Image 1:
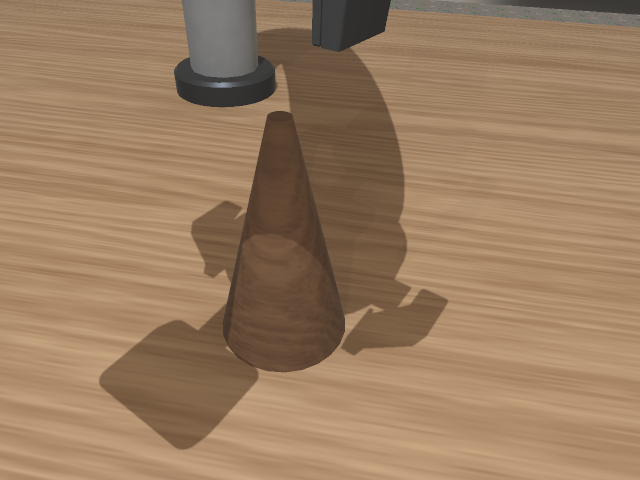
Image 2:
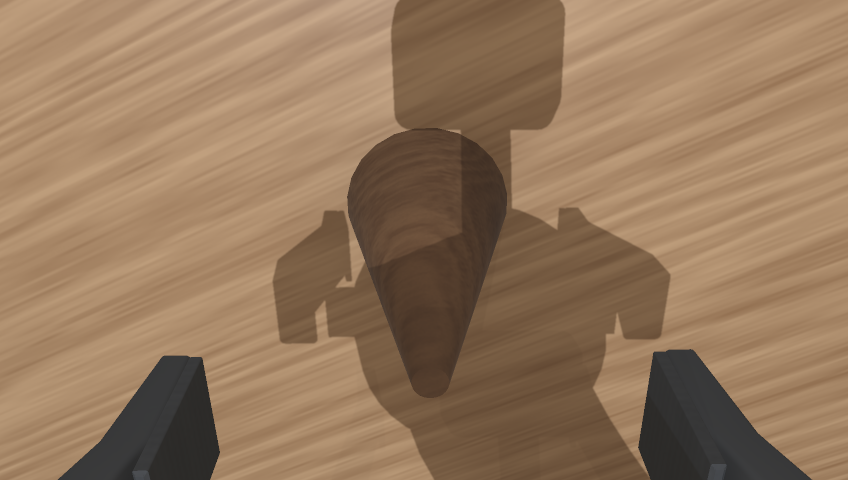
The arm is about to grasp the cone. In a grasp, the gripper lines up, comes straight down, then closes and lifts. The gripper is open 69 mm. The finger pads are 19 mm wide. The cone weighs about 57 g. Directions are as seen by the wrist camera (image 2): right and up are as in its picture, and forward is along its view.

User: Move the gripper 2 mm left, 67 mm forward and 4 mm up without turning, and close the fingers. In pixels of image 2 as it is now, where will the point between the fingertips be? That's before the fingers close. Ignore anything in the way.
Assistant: [418, 327]

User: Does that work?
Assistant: Yes.
